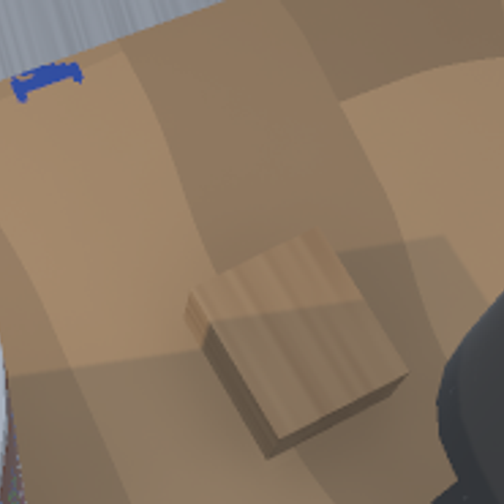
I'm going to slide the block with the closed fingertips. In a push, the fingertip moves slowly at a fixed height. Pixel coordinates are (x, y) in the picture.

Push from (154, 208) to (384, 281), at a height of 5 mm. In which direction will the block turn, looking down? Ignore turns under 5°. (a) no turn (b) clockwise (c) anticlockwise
b
